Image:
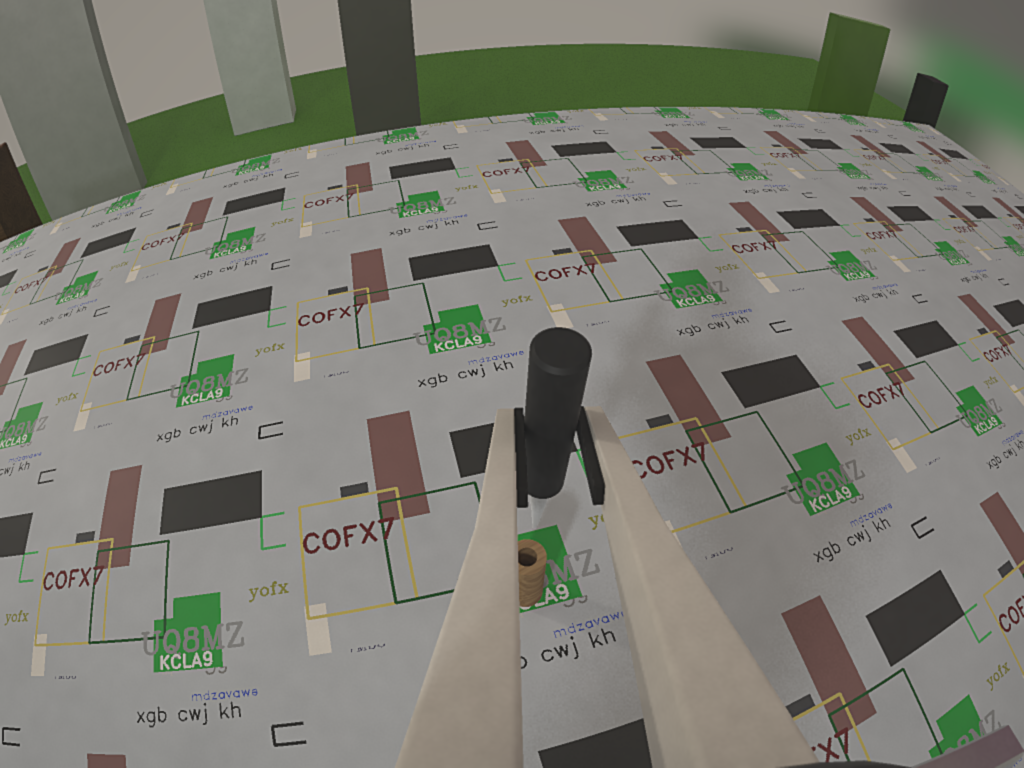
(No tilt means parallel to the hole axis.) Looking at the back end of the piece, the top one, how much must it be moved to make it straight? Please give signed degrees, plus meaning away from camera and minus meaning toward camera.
+5.2°
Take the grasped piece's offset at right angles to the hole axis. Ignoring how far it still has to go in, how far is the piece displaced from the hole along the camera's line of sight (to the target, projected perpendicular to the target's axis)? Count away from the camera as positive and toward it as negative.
-1 mm
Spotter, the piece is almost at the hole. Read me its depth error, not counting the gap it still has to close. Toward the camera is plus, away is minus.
+1 mm
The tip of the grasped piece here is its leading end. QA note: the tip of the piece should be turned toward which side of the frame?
Right
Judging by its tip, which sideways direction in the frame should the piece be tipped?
Right
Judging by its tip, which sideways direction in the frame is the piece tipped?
Left
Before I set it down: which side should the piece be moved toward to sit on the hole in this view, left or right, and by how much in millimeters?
Left, 2 millimeters
